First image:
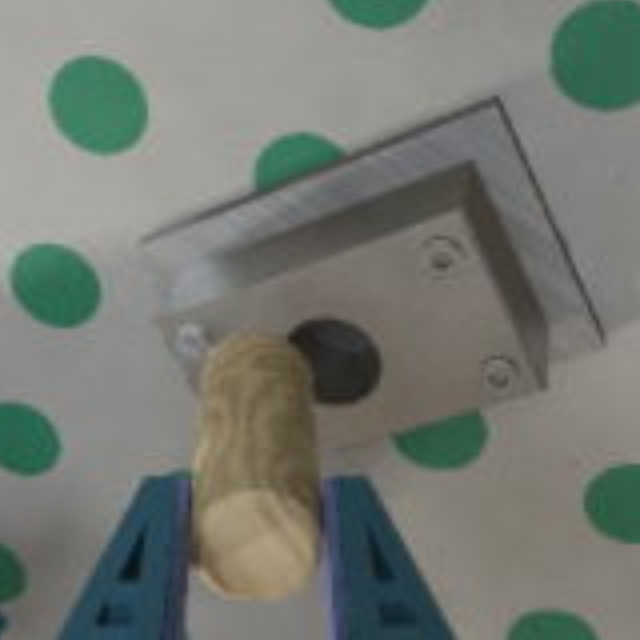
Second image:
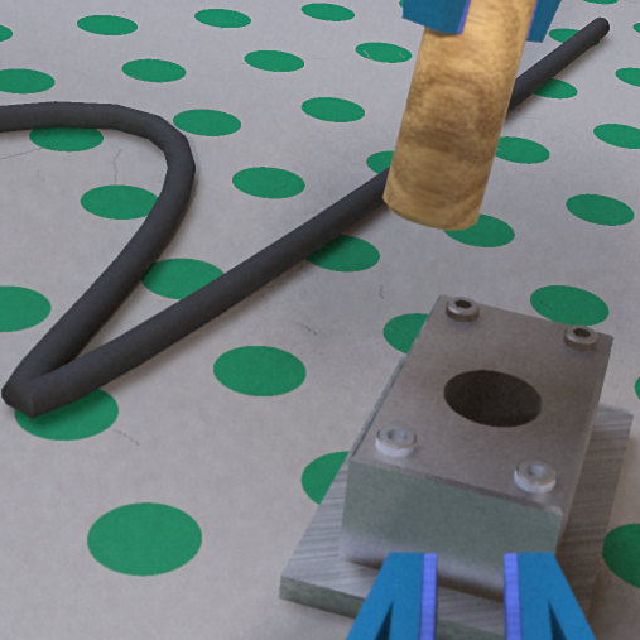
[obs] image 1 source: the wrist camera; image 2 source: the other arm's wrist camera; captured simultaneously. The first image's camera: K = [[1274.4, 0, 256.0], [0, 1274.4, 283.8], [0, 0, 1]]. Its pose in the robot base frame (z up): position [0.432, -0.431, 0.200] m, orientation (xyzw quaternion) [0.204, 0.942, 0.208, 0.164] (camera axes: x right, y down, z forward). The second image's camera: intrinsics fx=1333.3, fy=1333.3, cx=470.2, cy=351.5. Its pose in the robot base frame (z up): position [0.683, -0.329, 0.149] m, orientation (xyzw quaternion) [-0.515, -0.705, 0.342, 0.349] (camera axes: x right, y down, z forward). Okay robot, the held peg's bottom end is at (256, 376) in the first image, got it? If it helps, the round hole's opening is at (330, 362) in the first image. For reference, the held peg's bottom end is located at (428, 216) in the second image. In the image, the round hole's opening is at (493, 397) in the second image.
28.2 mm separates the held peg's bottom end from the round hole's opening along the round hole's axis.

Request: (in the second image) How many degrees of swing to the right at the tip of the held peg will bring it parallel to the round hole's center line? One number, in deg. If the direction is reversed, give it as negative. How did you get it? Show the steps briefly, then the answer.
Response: Tip at (428, 216)
30 mm back along its center line: (478, 21)
If it were straight, that would be at (454, 25)
The difference has a component of 21.6 px to the right
At about 7.01 px/mm, that's 21.6 / 7.01 = 3.1 mm
Its back end leans asin(3.1 / 30) = 6° that way, so its tip points to the left
=> +6
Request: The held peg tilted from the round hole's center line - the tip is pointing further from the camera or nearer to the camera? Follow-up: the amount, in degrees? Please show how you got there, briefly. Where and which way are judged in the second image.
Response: If it were straight, the held peg would be seen about 64° from end-on
It's seen about 76° from end-on
Its back end leans 76 - 64 = 12° further from the camera, so its tip points nearer to the camera
=> Nearer, 12 deg
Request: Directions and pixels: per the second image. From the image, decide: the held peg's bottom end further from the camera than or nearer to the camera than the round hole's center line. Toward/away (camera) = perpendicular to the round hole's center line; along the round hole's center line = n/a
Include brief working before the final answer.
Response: The second image: tip at (428, 216), round hole at (493, 397)
The first image: tip at (256, 376), round hole at (330, 362)
Let g be the gap along the axis, d the offset away from the second image's camera, and s the offset to the right in the second image
s ≈ -14.5 mm
In the second image it looks 25.5 mm out along the axis: 0.84 g + 0.55 d + 0.02 s = 25.5
In the first image it looks 5.0 mm out along the axis: 0.54 g - 0.65 d + 0.53 s = 5.0
Solving: g = 28.2 mm, d = 3.9 mm
=> Further
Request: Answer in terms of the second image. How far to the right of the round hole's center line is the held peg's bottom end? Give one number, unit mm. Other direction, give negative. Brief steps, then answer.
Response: Tip at (428, 216), round hole at (493, 397)
Gap along the axis ≈ 28.2 mm
Pushed straight in, it lands at (407, 370)
Its miss has a component of 89.4 px to the left
Scale that way ≈ 6.16 px/mm
Offset = 89.4 / 6.16 = 14.5 mm
=> -14.5
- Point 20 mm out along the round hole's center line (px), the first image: (306, 434)
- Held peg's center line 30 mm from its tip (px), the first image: (256, 510)
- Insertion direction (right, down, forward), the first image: [0.22, -0.46, 0.86]
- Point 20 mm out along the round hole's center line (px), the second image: (512, 290)
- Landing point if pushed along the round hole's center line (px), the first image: (297, 280)
